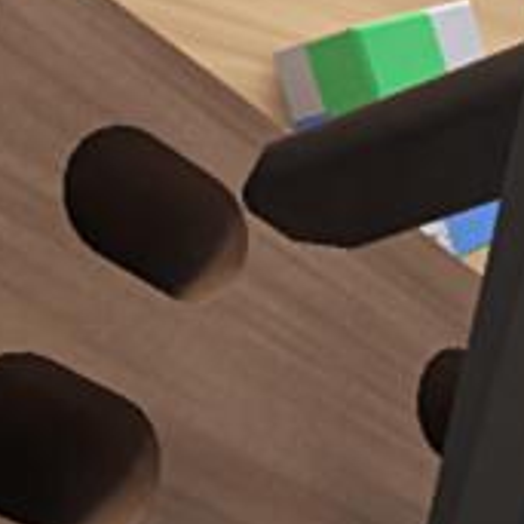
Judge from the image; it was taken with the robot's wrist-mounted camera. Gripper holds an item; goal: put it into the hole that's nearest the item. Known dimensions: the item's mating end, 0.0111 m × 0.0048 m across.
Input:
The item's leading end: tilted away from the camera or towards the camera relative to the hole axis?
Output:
towards

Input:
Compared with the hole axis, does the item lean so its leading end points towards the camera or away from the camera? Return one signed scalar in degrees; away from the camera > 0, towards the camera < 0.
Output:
-5

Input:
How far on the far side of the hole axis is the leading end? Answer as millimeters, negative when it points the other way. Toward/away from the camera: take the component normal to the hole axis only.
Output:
2

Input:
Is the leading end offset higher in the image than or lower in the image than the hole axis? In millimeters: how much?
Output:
2 mm lower

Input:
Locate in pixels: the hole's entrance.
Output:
(161, 215)

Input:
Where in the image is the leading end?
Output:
(276, 210)

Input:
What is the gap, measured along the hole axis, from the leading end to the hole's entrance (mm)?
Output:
10

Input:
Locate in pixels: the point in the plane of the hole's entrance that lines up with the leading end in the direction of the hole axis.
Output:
(184, 233)
